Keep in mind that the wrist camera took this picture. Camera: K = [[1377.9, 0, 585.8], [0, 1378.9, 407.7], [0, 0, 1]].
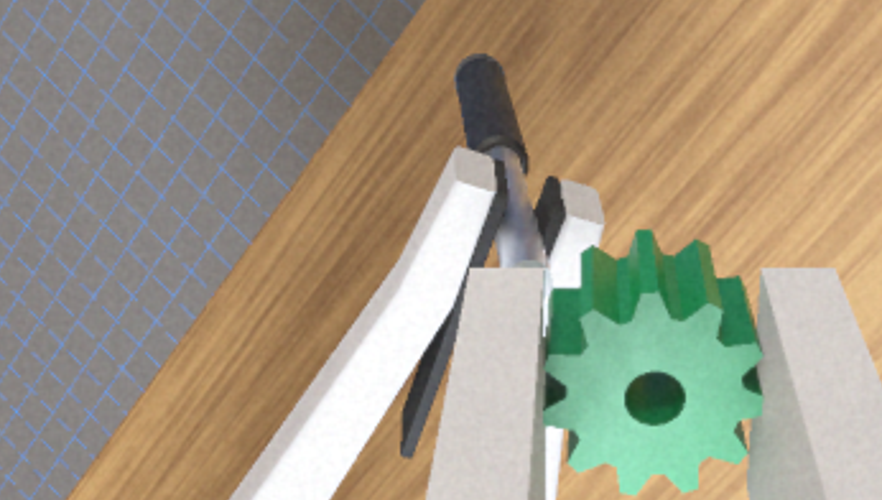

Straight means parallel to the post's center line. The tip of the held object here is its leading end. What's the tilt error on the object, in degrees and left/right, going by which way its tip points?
7° right
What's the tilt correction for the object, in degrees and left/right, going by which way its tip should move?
7° left
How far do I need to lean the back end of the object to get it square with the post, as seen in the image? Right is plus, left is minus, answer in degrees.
7°
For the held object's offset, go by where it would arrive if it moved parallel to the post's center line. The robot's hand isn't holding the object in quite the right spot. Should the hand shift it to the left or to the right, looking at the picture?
It should shift it to the left.
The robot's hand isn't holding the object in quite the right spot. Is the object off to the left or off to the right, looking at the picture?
It's off to the right.
